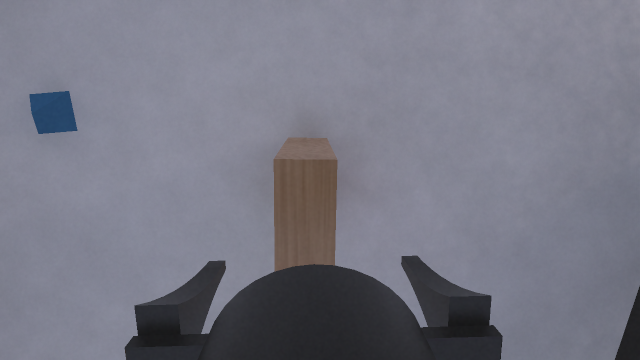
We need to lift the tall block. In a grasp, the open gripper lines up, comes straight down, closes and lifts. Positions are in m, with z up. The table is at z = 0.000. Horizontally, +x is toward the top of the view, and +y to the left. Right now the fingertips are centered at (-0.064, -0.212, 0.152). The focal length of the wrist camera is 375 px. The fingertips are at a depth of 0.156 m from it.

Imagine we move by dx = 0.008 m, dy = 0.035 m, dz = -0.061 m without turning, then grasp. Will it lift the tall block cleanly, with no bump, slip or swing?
No.
